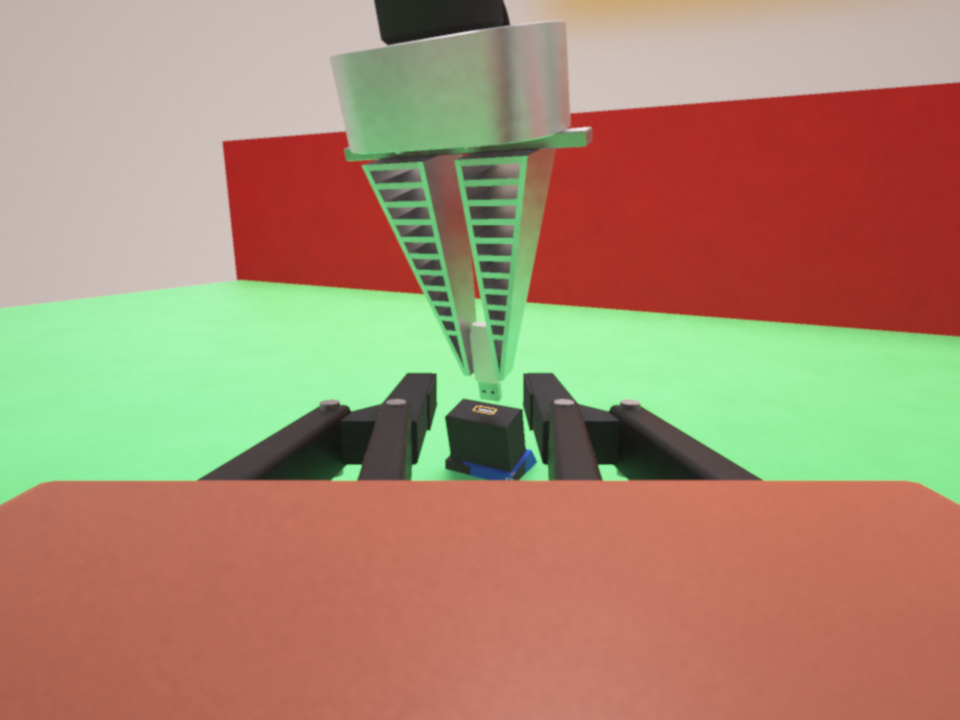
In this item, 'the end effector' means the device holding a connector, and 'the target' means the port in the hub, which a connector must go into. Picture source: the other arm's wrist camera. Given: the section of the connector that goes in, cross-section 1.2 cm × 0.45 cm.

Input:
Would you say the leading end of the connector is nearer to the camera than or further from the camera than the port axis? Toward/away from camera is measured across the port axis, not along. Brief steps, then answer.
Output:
Tip at (491,398), port at (484,409)
Gap along the axis ≈ 10.0 mm
Pushed straight in, it lands at (492,413)
Its miss has a component of 4.8 px nearer to the camera
Scale that way ≈ 0.91 px/mm
Offset = 4.8 / 0.91 = 5.3 mm
=> nearer

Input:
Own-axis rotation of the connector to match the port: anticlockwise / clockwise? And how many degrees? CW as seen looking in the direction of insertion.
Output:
clockwise, 2°

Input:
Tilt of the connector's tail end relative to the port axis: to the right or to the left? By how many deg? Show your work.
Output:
Tip at (491,398)
30 mm back along its center line: (485,350)
If it were straight, that would be at (485,350)
The difference has a component of 0.1 px to the left
At about 1.86 px/mm, that's 0.1 / 1.86 = 0.1 mm
Its tail end leans asin(0.1 / 30) = 0° that way
=> 0°

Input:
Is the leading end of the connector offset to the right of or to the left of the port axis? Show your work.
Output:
Tip at (491,398), port at (484,409)
Gap along the axis ≈ 10.0 mm
Pushed straight in, it lands at (492,413)
Its miss has a component of 7.4 px to the right
Scale that way ≈ 1.74 px/mm
Offset = 7.4 / 1.74 = 4.3 mm
=> right

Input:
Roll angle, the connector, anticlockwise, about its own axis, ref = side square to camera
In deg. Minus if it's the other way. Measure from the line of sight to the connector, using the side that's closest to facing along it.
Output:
-28
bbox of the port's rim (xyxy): [473, 406, 496, 413]
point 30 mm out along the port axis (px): (479,363)
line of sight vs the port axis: 59°
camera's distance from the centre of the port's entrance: 32.2 cm
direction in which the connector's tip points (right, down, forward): [0.11, 0.89, 0.44]
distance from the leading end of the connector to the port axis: 6.7 mm
